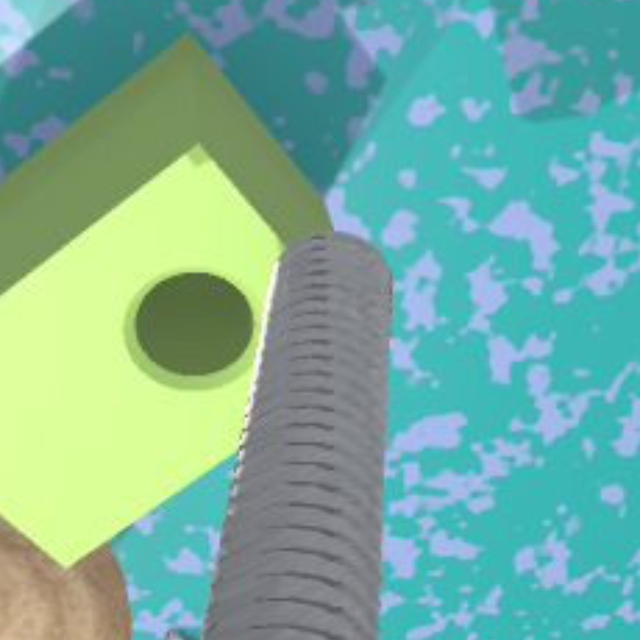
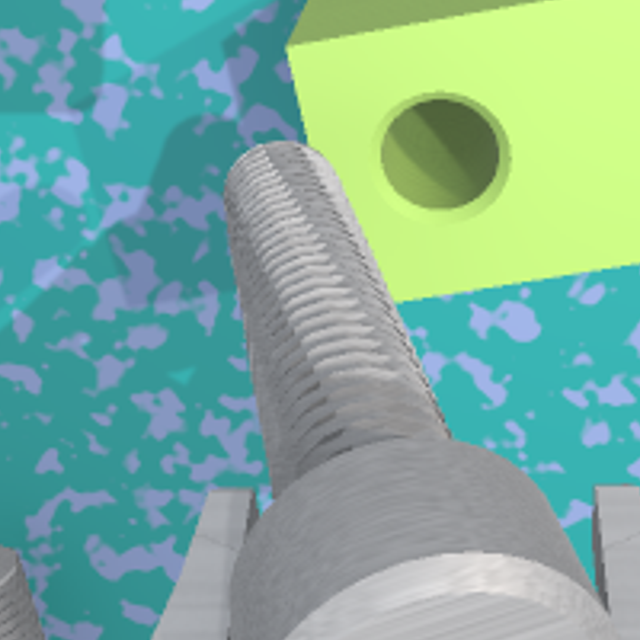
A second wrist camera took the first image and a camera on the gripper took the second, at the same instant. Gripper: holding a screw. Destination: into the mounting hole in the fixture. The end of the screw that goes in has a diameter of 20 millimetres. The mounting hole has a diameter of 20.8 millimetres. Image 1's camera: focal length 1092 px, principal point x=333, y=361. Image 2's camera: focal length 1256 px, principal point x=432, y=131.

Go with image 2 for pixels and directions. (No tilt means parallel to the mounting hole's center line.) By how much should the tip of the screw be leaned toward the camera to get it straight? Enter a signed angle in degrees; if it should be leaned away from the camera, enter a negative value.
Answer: 4°

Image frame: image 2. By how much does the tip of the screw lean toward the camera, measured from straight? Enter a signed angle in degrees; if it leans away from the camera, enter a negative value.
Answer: -4°

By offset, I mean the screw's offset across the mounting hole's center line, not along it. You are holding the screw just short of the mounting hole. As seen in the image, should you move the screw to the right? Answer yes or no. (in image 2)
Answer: Yes

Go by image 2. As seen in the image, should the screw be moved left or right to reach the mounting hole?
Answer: Right

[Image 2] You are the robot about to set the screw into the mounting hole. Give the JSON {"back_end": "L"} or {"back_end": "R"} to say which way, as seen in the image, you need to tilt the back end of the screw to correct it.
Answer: {"back_end": "L"}

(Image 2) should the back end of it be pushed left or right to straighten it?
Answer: left

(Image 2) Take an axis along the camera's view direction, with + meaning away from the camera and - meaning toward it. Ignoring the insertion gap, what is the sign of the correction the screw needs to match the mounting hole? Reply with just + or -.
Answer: -

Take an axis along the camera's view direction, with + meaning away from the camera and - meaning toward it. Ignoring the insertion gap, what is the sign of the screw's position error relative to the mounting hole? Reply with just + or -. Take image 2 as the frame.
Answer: +
